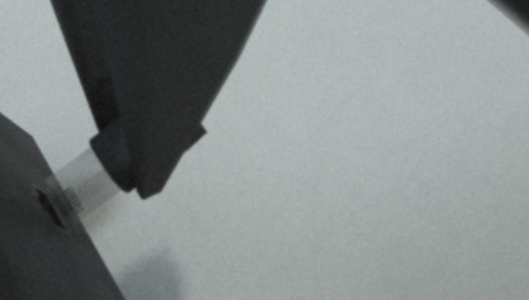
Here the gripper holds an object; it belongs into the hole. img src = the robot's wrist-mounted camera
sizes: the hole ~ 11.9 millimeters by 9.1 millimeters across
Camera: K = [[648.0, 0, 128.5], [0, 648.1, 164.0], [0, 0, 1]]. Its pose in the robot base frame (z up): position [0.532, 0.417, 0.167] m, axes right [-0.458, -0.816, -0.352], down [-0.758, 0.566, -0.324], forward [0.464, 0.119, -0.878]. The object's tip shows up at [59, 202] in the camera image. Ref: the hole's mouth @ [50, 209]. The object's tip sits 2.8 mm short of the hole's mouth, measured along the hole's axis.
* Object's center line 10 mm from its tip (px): [91, 179]
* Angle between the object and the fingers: 66°
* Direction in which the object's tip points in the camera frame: [-0.80, 0.59, 0.11]
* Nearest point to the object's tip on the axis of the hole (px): [59, 202]
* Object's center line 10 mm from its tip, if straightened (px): [91, 179]
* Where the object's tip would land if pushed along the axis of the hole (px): [50, 209]
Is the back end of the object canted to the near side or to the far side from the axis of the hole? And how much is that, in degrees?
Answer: 0°
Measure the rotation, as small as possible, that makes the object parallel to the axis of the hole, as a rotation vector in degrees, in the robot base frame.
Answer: [0, 0, 0]
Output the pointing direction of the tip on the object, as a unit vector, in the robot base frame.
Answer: [-0.03, 1.00, 0.00]
